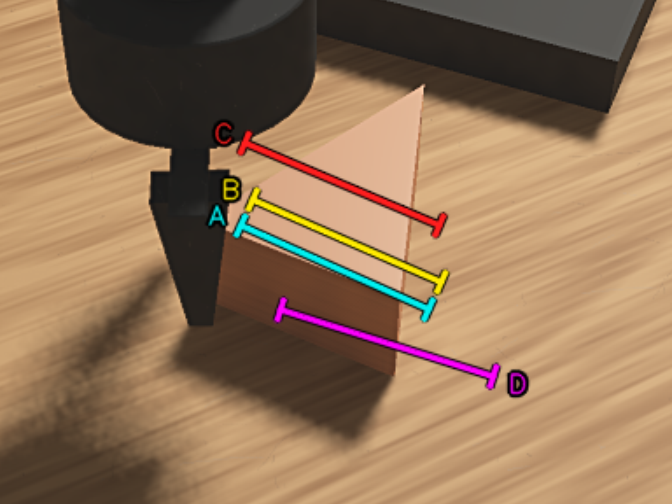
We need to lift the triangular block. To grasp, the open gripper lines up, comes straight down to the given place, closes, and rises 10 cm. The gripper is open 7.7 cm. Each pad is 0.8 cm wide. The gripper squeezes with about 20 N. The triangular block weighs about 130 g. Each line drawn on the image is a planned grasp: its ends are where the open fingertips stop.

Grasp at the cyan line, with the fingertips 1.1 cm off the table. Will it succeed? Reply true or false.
true
